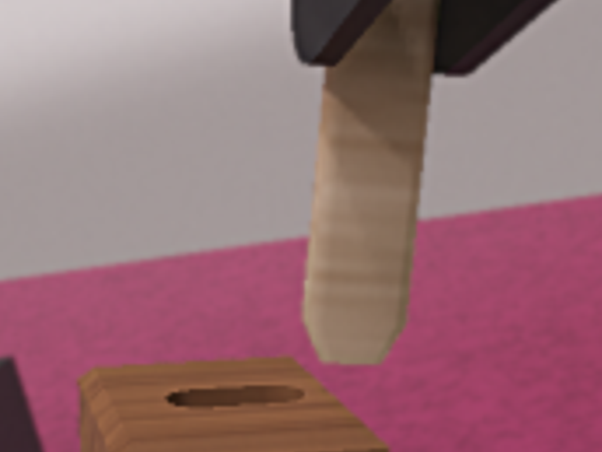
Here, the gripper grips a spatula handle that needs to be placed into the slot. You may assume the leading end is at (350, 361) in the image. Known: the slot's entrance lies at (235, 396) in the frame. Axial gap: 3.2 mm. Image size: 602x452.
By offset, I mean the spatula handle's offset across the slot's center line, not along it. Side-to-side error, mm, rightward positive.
11 mm
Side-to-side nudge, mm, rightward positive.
-11 mm
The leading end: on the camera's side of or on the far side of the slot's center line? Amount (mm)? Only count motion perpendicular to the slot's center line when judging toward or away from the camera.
Far side, 1 mm
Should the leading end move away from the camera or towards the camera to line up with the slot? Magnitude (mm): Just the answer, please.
Towards, 1 mm
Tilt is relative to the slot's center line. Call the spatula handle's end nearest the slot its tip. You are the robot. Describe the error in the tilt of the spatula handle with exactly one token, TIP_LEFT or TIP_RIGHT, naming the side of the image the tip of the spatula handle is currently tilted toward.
TIP_LEFT
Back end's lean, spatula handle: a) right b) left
a
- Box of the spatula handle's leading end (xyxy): [319, 358, 381, 364]
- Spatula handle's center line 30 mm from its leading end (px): (380, 49)
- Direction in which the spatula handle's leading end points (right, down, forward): [-0.08, 0.97, 0.22]
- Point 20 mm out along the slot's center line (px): (234, 192)
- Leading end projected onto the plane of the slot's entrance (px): (350, 392)
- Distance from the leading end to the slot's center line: 11 mm
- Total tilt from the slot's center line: 5.0°
